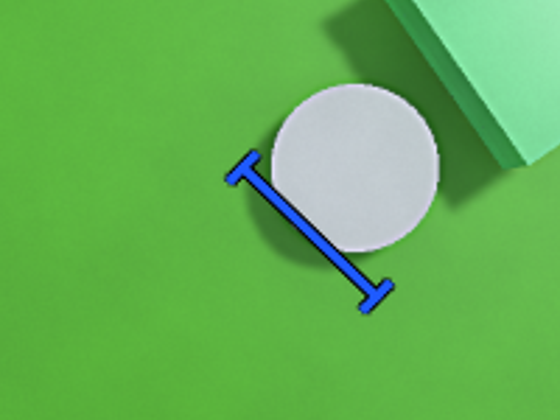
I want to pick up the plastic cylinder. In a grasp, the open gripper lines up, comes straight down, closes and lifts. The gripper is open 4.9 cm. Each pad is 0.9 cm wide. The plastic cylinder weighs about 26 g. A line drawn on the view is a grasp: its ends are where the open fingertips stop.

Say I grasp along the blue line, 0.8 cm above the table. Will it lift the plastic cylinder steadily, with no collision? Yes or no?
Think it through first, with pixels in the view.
Open fingertips: [243, 167] and [376, 296]
Way in: clear.
The fingers overlap it by 1.2 cm from their tips.
They meet a corner or a slope.
That's too steep for friction to hold.
Answer: No
